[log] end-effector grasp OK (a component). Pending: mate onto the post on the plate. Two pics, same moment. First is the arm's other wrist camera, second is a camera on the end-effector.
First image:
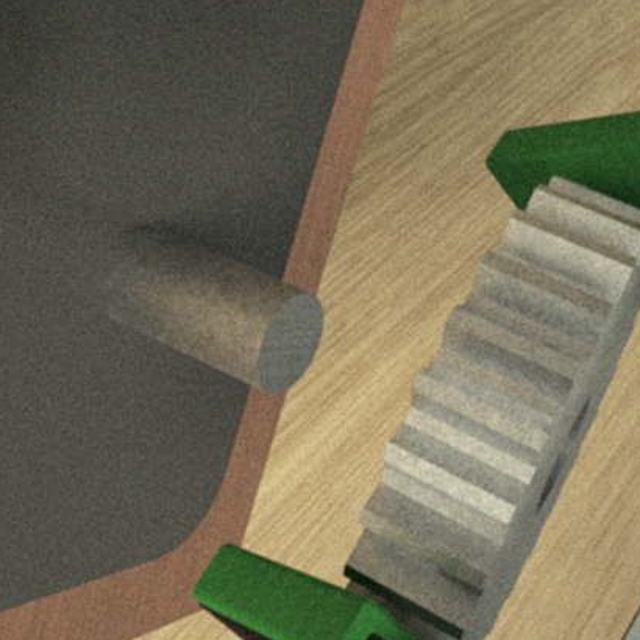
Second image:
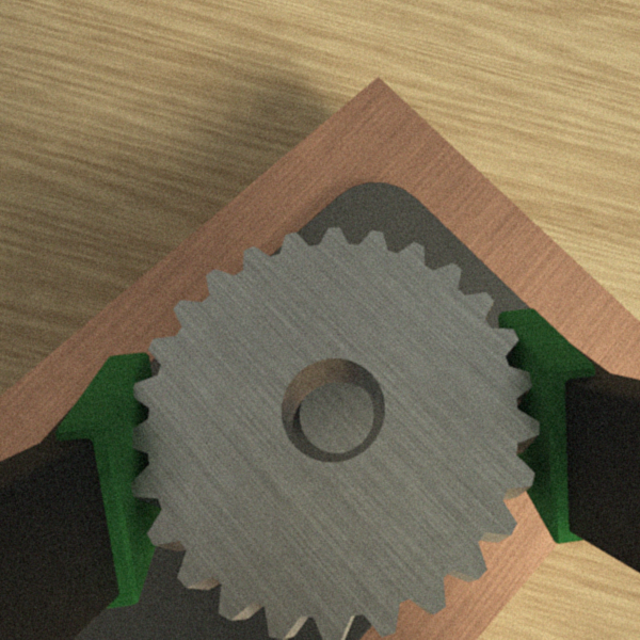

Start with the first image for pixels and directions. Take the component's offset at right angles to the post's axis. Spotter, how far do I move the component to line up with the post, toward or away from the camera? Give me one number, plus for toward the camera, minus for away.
-2.8 mm
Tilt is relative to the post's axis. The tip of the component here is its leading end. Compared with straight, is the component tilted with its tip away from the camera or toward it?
It's tilted with its tip toward the camera.
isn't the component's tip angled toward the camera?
yes
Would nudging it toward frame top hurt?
Yes
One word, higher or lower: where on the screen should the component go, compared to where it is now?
lower
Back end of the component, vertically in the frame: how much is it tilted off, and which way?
2°, down
